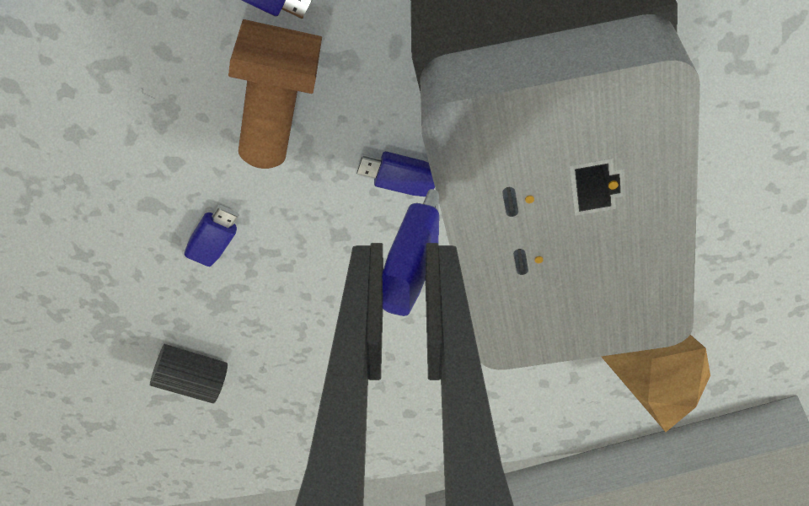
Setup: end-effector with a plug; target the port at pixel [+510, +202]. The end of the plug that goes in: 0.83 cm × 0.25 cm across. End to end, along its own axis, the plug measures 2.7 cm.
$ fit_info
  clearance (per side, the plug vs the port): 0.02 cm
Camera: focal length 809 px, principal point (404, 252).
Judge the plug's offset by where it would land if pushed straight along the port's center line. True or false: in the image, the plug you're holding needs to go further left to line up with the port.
False
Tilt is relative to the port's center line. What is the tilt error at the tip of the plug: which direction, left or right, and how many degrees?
Right, 18°
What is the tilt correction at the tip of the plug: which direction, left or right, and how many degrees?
Left, 18°
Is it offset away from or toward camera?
Toward
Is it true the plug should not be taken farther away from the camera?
No
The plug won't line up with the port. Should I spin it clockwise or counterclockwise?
Spin it 13° counterclockwise.
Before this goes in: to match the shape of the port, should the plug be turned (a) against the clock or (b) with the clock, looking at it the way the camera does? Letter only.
a
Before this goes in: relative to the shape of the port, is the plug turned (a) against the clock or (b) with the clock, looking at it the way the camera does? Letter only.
b
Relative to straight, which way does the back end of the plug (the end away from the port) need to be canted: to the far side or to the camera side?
Camera side
